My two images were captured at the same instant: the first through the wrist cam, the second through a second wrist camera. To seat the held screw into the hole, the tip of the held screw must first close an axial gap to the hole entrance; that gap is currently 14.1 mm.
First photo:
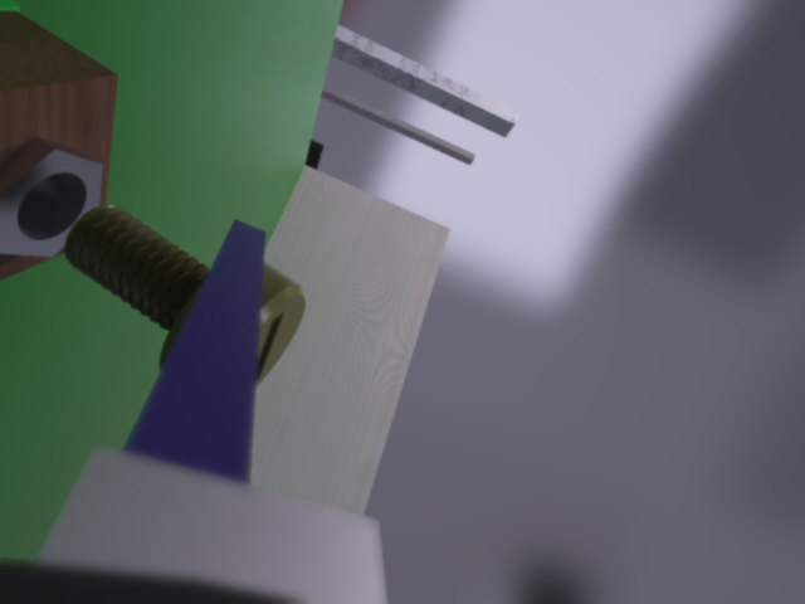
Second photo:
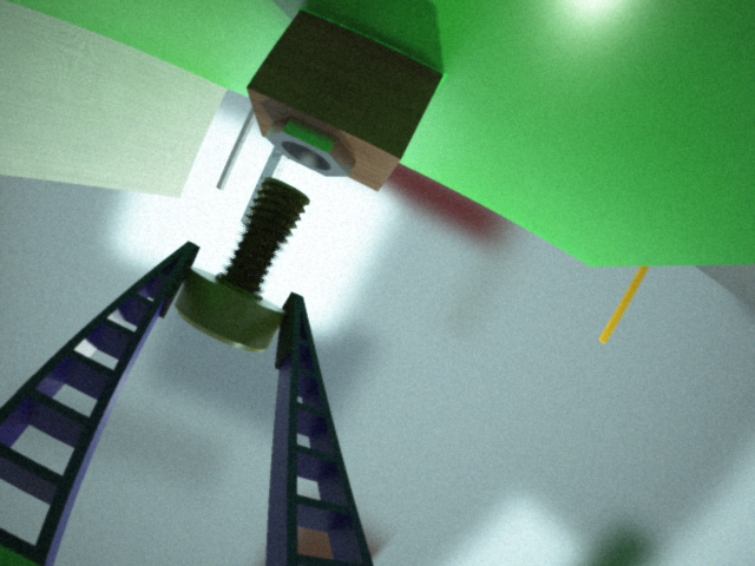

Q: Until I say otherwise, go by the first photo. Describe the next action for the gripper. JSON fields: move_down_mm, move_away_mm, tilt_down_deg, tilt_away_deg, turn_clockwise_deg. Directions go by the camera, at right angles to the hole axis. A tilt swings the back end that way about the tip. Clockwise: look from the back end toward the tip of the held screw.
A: {"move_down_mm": -0.1, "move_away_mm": -0.1, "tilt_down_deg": 0, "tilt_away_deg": 0, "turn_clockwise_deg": 0}
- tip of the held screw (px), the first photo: [94, 234]
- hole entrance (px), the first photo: [53, 207]
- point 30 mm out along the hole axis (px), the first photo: [141, 266]
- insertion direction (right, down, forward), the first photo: [-0.84, -0.54, 0.11]
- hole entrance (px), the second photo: [305, 156]
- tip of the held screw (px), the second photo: [287, 189]
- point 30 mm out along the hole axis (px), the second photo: [268, 228]
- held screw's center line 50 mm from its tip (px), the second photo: [226, 313]
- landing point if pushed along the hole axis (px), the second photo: [305, 156]
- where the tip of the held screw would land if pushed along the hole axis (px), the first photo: [53, 207]
